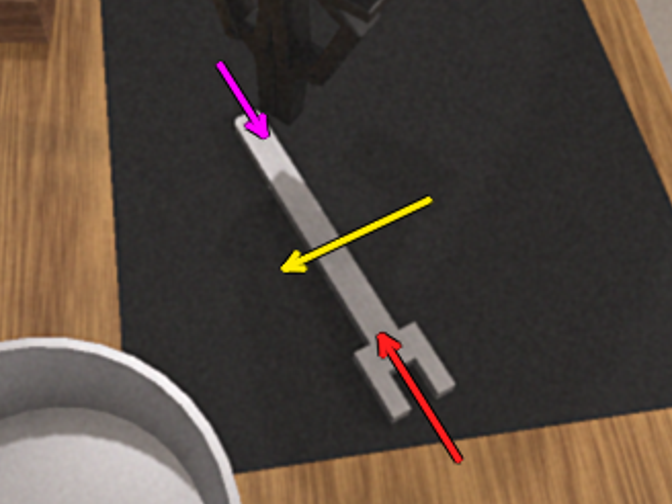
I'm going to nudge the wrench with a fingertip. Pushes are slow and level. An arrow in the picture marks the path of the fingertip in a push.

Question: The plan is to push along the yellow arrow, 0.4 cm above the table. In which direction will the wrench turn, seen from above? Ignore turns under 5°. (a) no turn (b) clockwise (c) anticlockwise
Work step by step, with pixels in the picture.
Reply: The push goes from (428, 200) to (285, 268).
In the picture, it goes mostly left.
The center of mass is at (334, 261).
The push's line passes above the center of mass.
Pushing left, above the center of mass, turns it counterclockwise.
Answer: c
